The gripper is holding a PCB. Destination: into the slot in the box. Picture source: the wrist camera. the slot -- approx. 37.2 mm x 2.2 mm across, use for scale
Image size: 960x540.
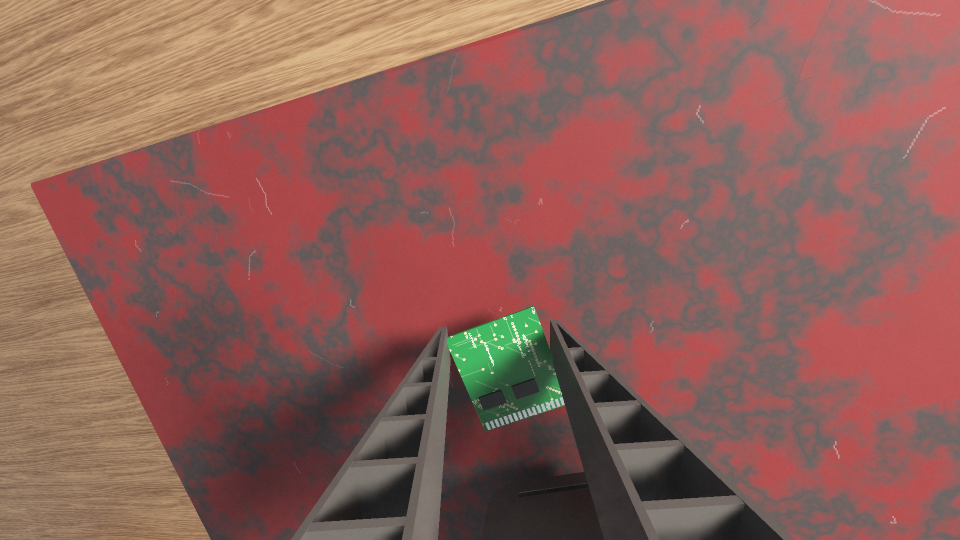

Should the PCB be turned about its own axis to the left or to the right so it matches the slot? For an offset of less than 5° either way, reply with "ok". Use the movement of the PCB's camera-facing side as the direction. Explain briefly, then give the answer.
Across its leading end, its midline runs from (485, 430) to (569, 402)
Matched to the slot, that would run from (486, 425) to (570, 408)
So it's rolled about 12° to the right
Answer: Left

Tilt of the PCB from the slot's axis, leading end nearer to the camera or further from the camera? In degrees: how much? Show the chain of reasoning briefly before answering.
If it were straight, the PCB would be seen about 57° from end-on
It's seen about 57° from end-on
Its rear end leans 57 - 57 = 0°
Answer: 0°
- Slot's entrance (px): (559, 489)
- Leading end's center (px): (527, 416)
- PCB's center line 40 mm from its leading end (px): (492, 331)
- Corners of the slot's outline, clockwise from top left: (519, 492), (602, 480), (603, 485), (518, 496)
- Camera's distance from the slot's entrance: 19.6 cm
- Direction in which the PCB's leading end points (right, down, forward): [0.36, 0.91, 0.21]
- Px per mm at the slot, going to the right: 2.3
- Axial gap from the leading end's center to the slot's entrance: 37.9 mm
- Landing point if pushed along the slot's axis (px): (556, 490)
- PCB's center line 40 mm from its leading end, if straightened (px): (492, 331)
